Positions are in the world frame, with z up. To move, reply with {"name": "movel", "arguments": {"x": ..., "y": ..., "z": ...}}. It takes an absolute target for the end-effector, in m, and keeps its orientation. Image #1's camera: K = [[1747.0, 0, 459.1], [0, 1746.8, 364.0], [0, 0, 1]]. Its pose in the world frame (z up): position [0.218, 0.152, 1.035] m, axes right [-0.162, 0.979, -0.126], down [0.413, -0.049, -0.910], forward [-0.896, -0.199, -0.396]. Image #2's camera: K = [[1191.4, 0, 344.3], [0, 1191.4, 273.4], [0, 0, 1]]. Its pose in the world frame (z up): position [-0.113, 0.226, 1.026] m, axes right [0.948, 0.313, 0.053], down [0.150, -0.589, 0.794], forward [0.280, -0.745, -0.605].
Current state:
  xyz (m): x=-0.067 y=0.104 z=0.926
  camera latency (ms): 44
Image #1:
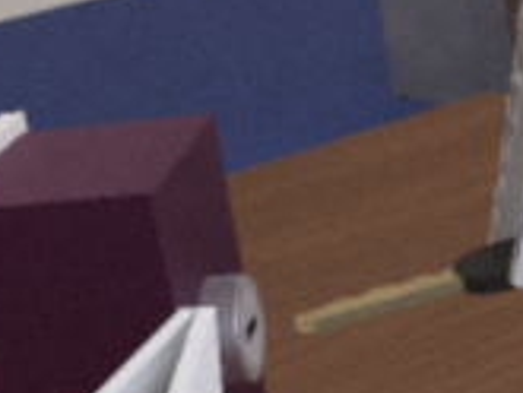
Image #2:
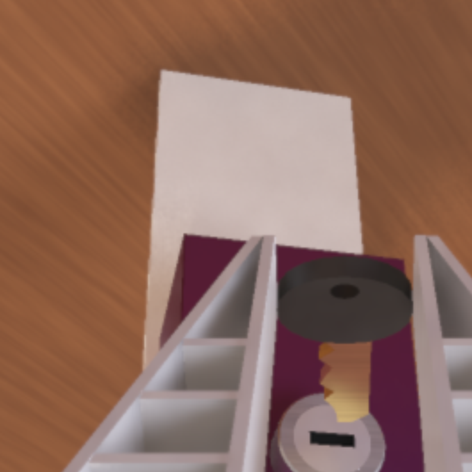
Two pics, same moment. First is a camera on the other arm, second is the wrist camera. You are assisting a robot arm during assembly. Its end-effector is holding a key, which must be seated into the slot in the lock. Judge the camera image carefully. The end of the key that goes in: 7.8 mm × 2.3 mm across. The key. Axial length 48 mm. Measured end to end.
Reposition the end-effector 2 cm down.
{"name": "movel", "arguments": {"x": -0.067, "y": 0.104, "z": 0.906}}
